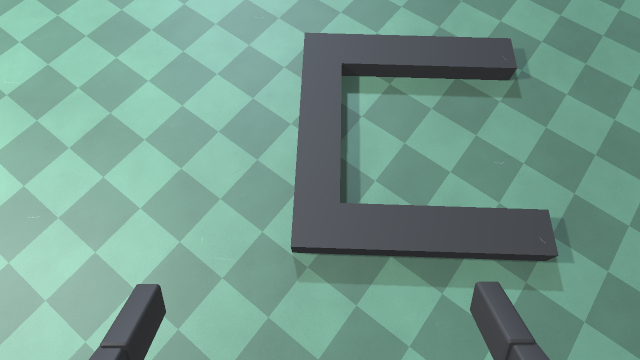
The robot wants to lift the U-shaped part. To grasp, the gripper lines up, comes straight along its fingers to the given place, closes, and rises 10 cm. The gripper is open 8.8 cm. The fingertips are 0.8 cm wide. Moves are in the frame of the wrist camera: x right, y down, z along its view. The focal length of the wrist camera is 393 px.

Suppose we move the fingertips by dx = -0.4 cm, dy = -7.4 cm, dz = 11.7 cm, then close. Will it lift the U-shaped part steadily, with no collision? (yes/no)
no

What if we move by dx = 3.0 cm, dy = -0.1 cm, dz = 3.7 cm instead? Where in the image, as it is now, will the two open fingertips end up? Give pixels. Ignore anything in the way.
(281, 265) and (511, 264)

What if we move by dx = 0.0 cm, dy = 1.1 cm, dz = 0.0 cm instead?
(164, 336) and (471, 333)

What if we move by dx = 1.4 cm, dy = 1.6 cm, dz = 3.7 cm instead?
(238, 312) and (470, 310)
